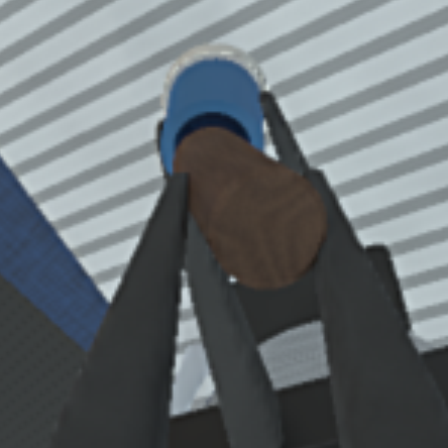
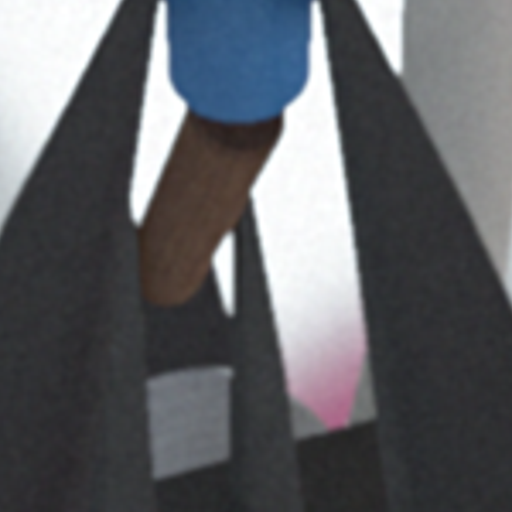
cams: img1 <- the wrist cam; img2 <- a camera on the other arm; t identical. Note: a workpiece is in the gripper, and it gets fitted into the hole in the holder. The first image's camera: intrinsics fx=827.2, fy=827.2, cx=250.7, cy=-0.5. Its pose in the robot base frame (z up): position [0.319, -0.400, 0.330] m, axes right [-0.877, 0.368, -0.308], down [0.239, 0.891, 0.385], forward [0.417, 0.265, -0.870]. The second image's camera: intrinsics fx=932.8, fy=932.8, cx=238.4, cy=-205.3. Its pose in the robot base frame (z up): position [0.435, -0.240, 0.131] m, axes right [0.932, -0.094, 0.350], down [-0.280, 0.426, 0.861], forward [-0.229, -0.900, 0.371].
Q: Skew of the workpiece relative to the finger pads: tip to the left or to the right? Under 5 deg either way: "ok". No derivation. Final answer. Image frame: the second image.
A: Right
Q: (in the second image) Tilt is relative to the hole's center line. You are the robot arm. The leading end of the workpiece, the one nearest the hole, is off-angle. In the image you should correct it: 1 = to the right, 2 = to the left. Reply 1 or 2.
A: 2
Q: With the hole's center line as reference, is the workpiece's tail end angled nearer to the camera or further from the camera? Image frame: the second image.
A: Further
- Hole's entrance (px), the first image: (212, 148)
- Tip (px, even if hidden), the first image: (211, 166)
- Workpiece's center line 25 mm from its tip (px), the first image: (232, 189)
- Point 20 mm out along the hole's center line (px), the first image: (209, 202)
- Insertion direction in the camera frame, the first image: [-0.02, -0.28, 0.96]
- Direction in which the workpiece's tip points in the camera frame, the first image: [-0.18, 0.06, 0.98]
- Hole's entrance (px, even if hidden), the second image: (238, 67)
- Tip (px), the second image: (239, 108)
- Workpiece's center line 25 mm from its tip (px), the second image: (200, 190)
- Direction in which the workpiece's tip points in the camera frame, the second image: [0.25, -0.72, -0.64]
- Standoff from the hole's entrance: 0.0072 m
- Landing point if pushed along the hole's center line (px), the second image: (239, 68)
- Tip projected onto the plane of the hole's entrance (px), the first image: (212, 148)
